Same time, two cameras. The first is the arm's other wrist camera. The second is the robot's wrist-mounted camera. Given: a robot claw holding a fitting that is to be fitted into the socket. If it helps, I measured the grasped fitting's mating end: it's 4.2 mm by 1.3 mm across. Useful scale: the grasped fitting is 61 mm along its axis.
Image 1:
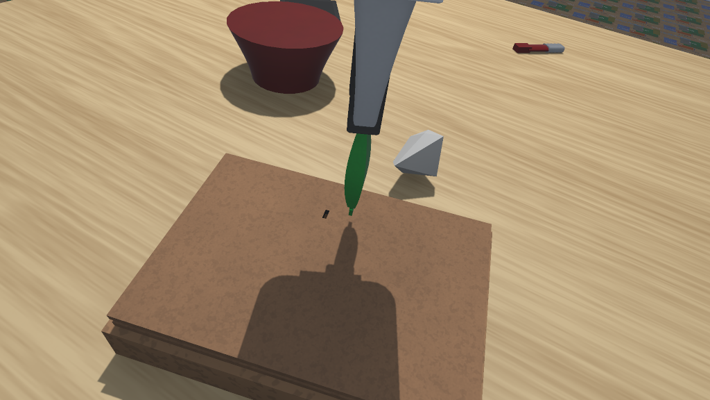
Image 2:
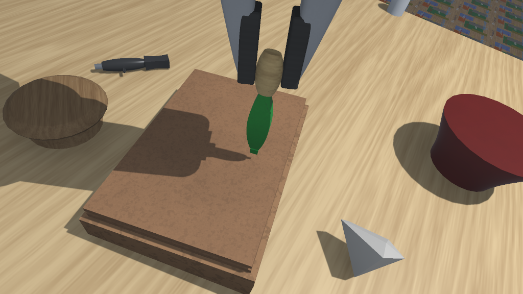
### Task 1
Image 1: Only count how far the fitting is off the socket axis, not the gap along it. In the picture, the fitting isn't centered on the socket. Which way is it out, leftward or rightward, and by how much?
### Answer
Rightward, 9.9 mm

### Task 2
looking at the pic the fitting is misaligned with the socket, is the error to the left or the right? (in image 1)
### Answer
to the right

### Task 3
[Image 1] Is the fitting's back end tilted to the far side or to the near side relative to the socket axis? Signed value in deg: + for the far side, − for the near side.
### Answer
2.5

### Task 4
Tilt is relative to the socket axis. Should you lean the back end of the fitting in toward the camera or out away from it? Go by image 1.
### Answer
toward

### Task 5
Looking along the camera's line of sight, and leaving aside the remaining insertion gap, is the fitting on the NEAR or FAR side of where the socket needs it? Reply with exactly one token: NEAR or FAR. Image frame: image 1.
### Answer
NEAR

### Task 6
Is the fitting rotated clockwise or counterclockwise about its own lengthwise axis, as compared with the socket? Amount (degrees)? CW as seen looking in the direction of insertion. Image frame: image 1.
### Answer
Hard to tell from this view: probably between 19.0° clockwise and 10.0° counterclockwise. I'd look again from closer, or from another side.

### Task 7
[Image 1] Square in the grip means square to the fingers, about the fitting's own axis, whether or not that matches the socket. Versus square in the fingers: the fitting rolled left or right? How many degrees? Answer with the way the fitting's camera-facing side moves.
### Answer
Can't tell exactly from this view: probably between 35.0° left and 5.0° left. A closer look or another angle would help.
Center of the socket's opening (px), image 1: (325, 214)
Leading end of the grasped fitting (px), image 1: (351, 212)
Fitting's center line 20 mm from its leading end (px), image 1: (356, 174)
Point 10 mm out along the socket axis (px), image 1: (327, 197)
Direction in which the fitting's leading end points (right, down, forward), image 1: [-0.10, 0.68, 0.73]
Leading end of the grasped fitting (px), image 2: (253, 152)
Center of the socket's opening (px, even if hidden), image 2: (257, 145)
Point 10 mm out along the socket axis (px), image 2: (258, 133)
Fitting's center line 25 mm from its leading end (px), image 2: (260, 119)
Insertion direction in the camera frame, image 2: [-0.09, 0.65, 0.76]
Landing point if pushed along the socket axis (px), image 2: (253, 158)
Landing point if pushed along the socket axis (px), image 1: (350, 219)

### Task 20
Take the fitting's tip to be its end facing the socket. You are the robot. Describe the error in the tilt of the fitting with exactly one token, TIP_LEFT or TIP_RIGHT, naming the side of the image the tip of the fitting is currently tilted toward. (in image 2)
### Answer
TIP_LEFT

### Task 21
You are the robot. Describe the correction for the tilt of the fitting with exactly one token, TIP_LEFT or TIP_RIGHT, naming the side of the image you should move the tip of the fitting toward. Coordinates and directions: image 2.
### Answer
TIP_RIGHT
